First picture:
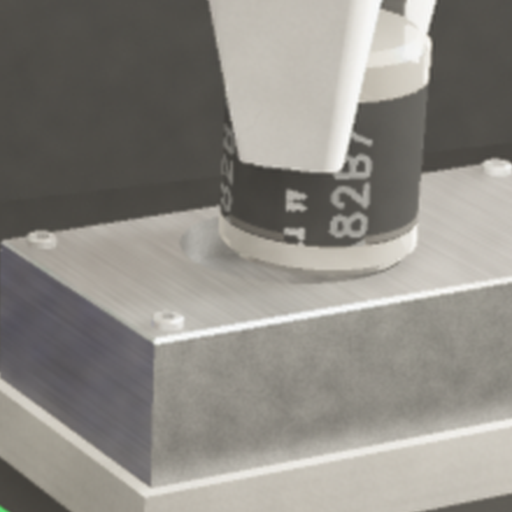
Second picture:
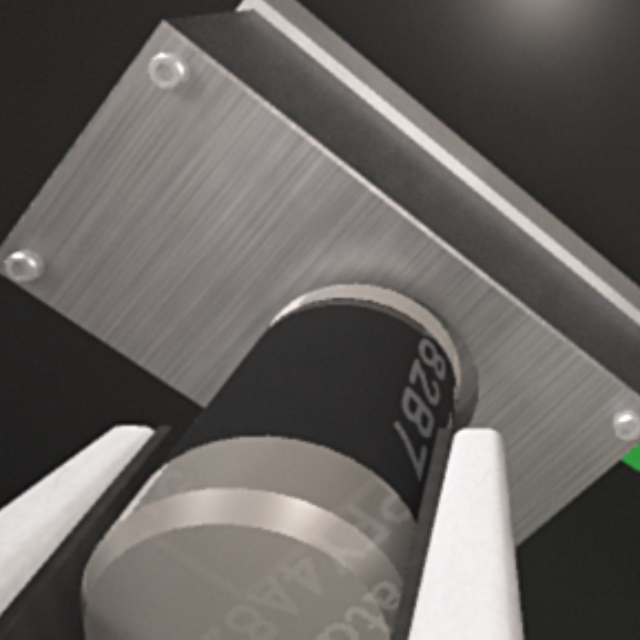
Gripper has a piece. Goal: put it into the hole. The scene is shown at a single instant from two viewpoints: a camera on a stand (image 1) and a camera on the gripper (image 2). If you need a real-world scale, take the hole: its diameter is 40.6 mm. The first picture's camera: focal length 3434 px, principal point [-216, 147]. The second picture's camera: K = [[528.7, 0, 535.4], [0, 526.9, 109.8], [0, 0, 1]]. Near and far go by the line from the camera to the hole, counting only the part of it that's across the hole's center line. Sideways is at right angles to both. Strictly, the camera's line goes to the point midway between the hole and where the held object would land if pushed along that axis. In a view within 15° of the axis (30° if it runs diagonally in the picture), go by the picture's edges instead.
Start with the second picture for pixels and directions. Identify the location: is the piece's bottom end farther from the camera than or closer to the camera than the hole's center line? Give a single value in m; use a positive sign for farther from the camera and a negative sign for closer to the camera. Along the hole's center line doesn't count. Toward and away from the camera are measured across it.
-0.004
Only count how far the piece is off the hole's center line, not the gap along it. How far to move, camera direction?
4 mm away from the camera.
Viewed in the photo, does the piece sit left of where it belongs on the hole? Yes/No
Yes
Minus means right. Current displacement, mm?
2 mm
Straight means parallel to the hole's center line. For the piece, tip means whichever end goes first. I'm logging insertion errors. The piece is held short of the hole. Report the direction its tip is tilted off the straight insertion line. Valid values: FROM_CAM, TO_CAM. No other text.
FROM_CAM
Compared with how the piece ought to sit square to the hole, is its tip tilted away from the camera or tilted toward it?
Away from the camera
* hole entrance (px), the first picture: [292, 245]
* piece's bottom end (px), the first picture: [316, 245]
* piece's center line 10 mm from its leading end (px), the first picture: [319, 193]
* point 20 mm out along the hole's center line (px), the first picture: [296, 140]
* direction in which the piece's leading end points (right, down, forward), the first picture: [-0.01, 0.95, 0.33]
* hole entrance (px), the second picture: [368, 384]
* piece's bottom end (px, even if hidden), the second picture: [363, 366]
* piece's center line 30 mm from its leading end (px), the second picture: [288, 534]
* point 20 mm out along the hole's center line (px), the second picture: [325, 487]
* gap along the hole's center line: 0.001 m
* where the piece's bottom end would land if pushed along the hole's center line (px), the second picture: [364, 363]
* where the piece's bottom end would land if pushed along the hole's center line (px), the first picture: [316, 248]
